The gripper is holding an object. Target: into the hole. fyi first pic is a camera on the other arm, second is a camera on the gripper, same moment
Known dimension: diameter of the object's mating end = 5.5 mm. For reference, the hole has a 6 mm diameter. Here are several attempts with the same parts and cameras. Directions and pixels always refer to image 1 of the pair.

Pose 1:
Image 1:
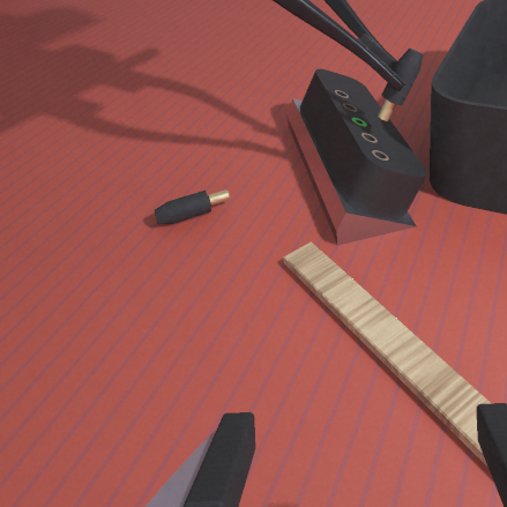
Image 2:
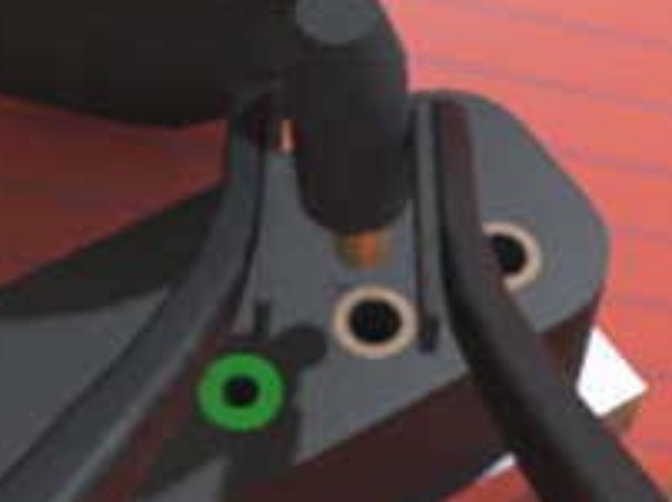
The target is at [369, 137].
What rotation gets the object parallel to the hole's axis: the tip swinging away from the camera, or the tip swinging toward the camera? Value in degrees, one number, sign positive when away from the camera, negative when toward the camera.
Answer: 4
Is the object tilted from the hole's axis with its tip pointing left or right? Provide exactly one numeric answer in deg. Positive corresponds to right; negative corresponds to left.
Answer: 0
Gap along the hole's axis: 1.07 cm

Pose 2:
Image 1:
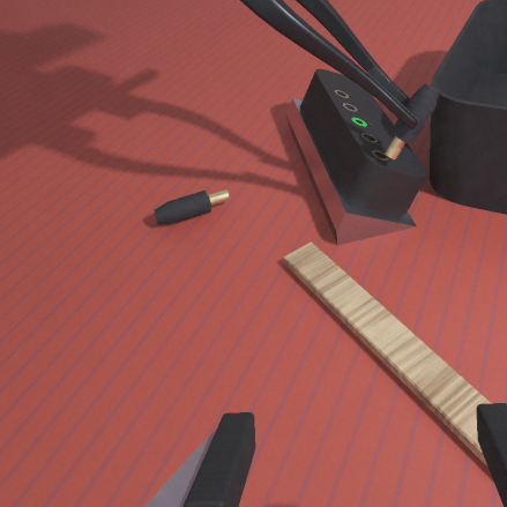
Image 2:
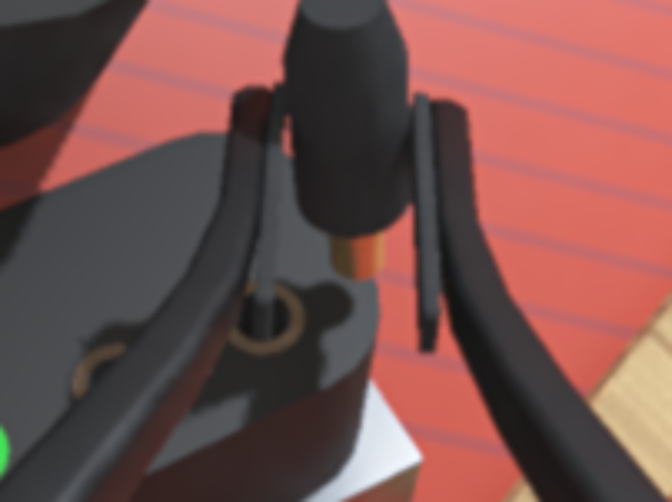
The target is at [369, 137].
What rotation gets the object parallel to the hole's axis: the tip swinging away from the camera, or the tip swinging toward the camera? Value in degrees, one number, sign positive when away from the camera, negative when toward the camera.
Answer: 7
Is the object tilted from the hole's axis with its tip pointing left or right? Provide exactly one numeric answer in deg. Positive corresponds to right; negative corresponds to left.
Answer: -5
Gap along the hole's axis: 0.47 cm

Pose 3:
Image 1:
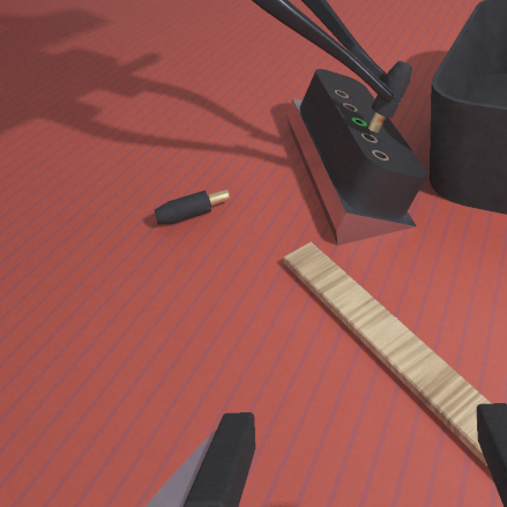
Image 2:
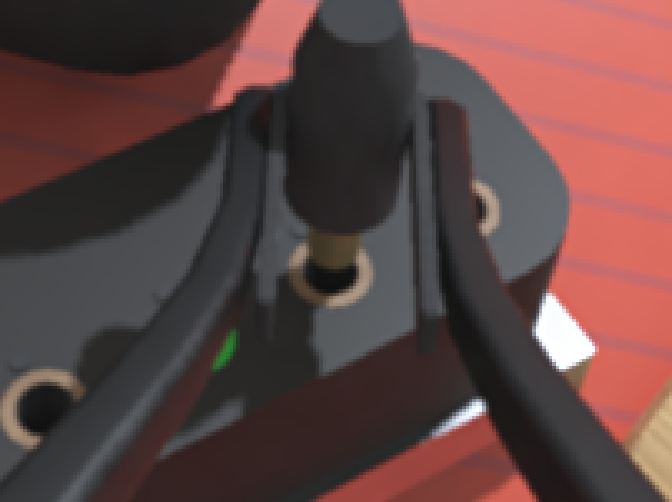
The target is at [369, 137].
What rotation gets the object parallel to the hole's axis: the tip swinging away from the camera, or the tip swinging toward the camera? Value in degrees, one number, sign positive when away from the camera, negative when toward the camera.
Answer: 0
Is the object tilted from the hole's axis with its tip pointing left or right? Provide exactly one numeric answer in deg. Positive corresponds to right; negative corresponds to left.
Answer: 0
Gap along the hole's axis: 0.39 cm

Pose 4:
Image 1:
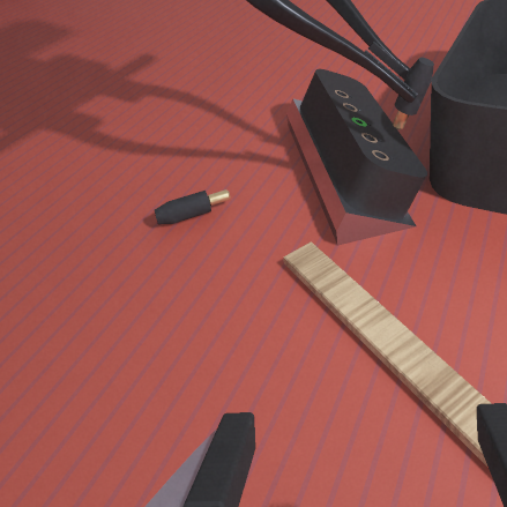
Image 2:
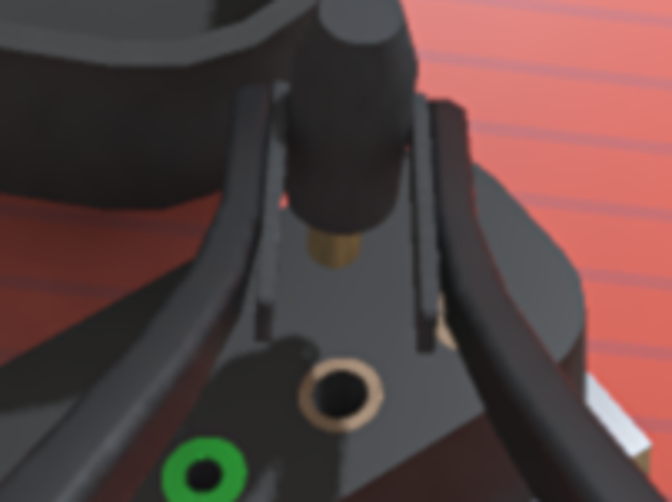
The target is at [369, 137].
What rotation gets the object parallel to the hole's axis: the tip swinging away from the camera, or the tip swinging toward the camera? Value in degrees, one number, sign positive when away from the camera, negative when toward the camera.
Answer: -11
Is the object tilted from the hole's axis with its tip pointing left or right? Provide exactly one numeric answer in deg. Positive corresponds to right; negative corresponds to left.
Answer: 3
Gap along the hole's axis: 1.17 cm

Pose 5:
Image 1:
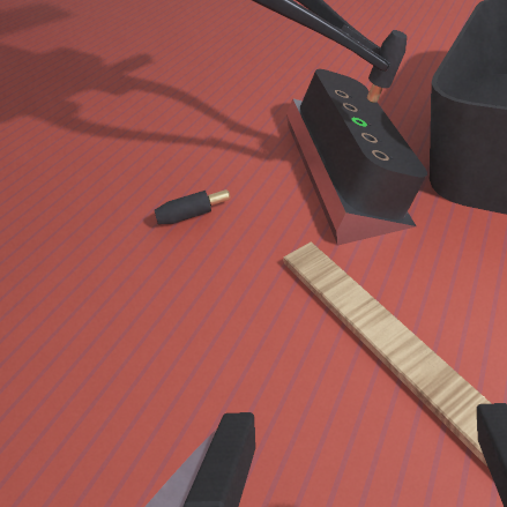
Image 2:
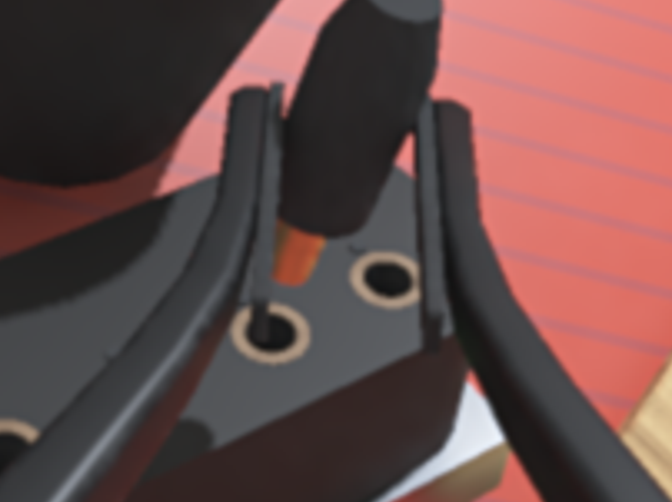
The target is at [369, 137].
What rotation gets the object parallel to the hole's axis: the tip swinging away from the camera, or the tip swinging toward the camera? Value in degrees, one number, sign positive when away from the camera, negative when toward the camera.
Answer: -11
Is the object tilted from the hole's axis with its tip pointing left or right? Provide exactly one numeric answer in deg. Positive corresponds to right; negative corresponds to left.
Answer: 2
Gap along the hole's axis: 1.75 cm
